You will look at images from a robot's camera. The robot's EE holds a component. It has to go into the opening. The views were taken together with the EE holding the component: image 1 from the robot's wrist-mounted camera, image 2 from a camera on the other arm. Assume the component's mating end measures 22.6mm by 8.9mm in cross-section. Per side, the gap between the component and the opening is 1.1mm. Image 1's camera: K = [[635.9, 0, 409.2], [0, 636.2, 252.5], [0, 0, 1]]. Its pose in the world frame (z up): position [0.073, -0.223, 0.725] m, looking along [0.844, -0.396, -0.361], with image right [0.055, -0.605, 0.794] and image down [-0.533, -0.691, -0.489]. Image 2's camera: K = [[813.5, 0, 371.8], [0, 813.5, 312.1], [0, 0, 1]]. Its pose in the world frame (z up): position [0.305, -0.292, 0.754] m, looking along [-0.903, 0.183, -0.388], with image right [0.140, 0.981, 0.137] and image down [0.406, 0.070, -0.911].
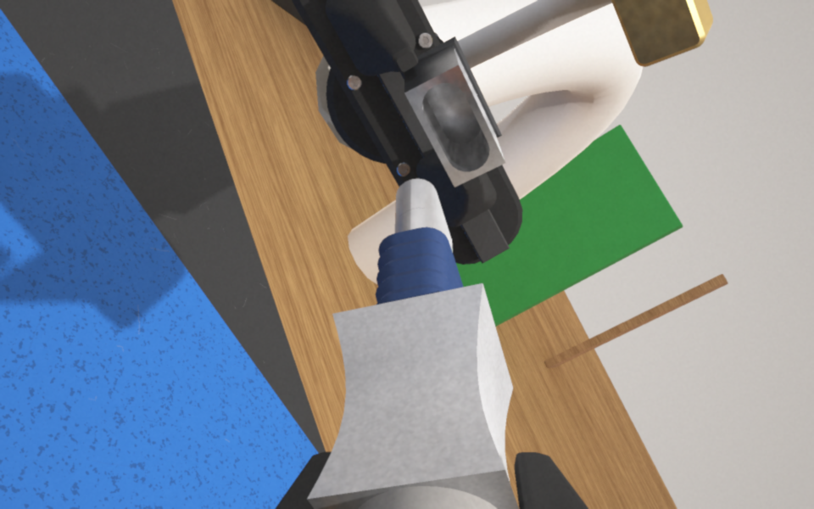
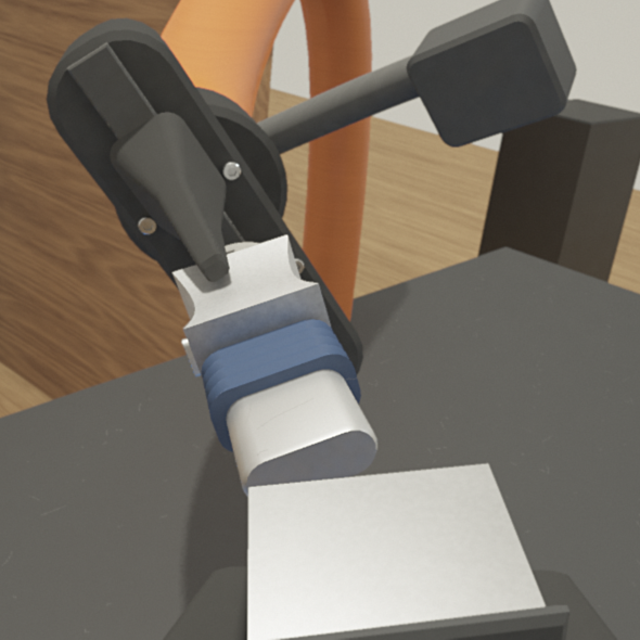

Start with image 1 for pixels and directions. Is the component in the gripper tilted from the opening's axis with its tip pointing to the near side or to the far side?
Near side

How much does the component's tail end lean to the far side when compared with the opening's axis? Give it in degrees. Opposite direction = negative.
10

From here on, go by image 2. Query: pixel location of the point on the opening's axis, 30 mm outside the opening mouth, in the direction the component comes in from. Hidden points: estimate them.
x=346, y=387

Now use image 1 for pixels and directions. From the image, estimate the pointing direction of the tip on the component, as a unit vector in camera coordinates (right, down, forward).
[0.01, -0.64, 0.77]

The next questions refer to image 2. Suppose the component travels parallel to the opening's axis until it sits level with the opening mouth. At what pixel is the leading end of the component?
x=326, y=602

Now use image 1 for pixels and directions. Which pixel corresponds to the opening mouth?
x=456, y=129

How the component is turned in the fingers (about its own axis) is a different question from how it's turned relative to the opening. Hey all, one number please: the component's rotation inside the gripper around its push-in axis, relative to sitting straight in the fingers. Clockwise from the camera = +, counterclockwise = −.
-16°

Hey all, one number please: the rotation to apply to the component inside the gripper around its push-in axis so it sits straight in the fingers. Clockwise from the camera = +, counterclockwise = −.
16°

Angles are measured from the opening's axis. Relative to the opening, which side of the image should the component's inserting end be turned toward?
Left

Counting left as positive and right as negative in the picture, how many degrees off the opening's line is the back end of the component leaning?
2°

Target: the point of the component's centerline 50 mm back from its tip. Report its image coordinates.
x=428, y=401

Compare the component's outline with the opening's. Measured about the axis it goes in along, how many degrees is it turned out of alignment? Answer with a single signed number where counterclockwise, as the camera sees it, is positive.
-12 degrees

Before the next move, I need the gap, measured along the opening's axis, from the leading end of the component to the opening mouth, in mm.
27.3 mm

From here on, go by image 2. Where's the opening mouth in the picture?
x=371, y=522

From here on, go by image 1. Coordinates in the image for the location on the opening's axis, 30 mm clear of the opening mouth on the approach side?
x=465, y=175

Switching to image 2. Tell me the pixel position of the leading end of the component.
x=312, y=467

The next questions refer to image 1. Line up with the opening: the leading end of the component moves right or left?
Right

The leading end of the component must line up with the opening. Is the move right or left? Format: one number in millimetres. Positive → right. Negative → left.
9.9

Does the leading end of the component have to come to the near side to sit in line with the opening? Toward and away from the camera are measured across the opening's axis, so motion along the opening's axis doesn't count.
Yes

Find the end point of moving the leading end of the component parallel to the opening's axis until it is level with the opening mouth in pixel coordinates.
x=422, y=171

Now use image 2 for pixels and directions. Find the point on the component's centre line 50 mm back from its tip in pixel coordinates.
x=262, y=340

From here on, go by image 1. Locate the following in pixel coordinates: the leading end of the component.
x=424, y=217

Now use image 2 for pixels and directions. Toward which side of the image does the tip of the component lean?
Right
